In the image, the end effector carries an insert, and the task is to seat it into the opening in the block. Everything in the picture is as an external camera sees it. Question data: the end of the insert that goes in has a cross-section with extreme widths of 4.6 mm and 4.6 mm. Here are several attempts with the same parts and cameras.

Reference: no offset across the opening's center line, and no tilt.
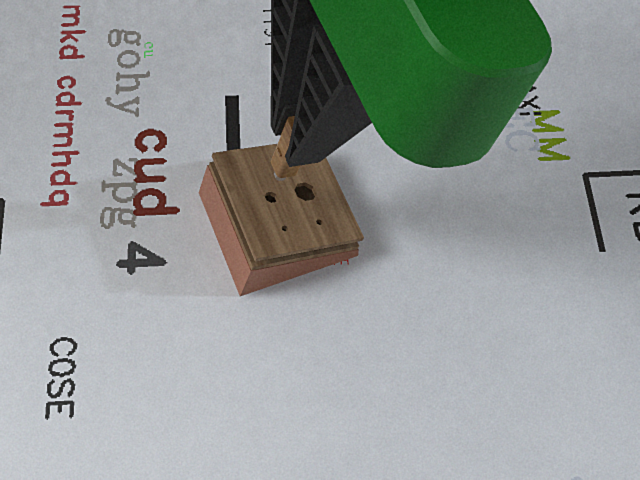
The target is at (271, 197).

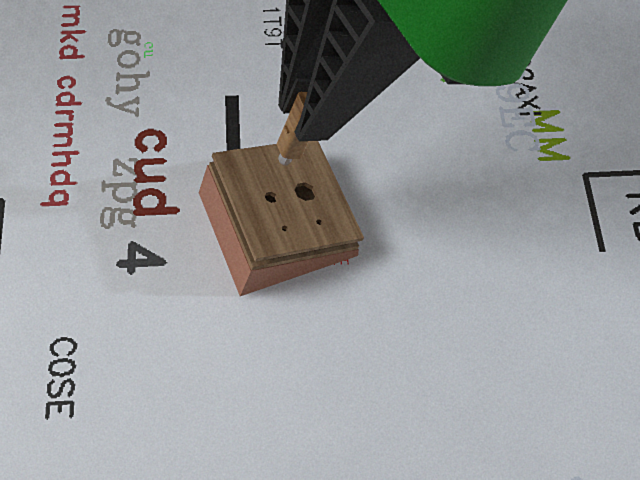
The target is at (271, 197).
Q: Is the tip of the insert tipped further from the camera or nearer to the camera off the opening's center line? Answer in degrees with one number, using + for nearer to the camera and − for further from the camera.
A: 11
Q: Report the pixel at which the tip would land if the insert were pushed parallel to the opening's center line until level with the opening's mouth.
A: (272, 188)

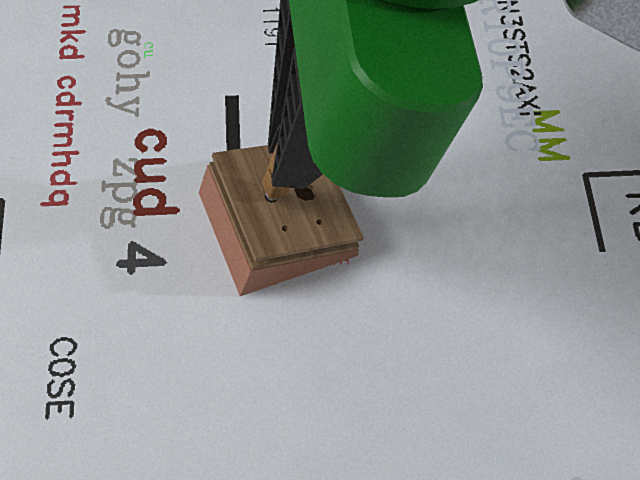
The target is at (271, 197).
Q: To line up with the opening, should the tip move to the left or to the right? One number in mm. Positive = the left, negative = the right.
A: 0.0
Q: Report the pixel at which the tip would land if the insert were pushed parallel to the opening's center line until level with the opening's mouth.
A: (271, 197)

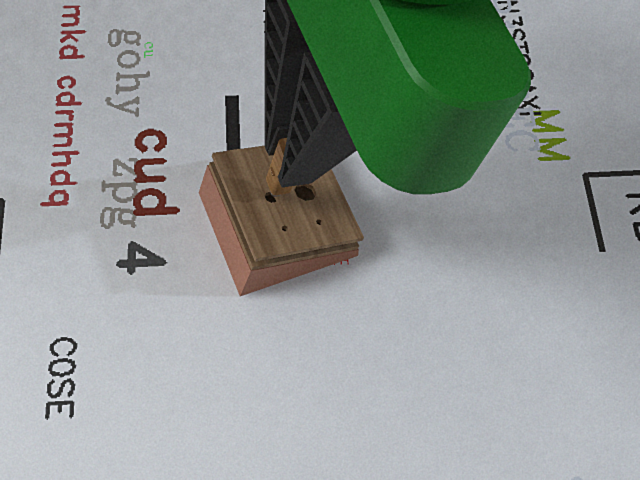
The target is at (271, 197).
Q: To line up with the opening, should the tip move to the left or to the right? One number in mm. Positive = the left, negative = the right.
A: 0.8
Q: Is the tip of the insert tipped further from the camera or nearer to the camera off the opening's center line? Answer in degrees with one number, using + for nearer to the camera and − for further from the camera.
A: -5
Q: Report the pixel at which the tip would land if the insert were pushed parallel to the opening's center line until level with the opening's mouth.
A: (273, 196)

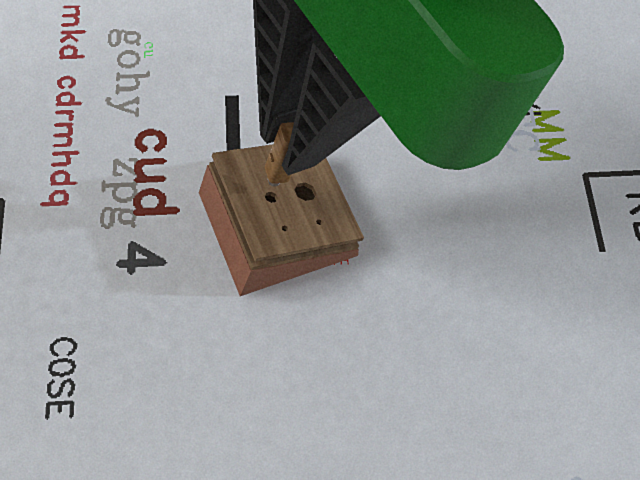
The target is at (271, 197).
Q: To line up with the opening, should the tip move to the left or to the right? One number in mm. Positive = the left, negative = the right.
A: -1.4
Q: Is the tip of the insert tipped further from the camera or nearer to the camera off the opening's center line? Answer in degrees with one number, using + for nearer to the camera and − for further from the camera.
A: -1
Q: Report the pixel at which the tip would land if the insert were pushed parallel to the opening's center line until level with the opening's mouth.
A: (268, 195)

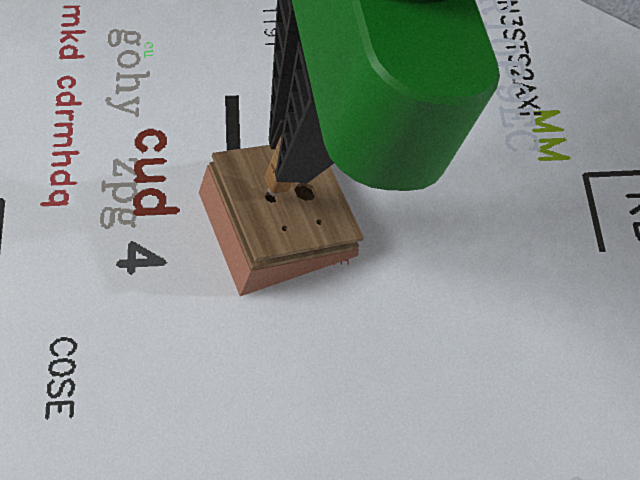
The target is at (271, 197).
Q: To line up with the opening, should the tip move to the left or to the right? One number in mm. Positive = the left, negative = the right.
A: 0.0
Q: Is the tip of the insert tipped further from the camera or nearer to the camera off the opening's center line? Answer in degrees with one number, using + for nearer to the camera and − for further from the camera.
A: 0
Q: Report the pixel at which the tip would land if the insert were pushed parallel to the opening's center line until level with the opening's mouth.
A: (271, 197)

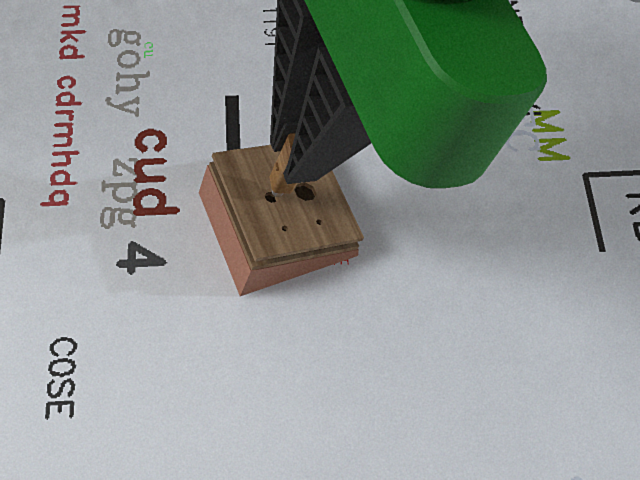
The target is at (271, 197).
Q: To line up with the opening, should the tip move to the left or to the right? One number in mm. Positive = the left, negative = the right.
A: 1.2
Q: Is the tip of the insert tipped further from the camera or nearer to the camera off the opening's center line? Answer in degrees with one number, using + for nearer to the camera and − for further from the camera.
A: 1
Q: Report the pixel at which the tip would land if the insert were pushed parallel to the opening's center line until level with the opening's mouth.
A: (275, 196)

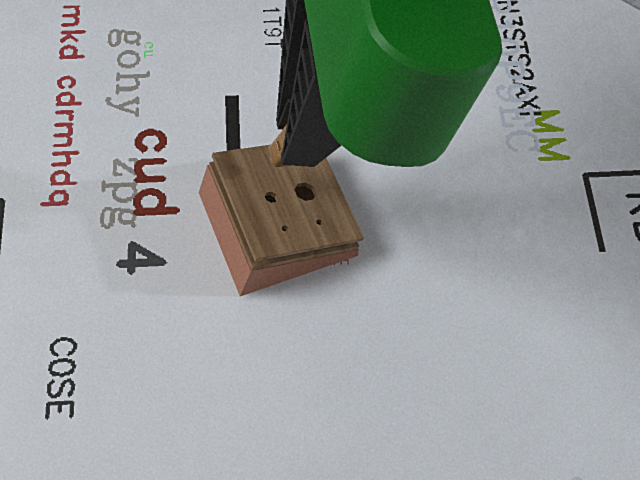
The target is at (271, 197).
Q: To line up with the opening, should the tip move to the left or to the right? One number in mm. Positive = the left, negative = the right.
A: -3.6
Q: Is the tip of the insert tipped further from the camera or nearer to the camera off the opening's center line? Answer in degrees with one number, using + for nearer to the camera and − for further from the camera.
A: -11
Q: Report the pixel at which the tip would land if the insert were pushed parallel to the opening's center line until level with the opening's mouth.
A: (269, 177)
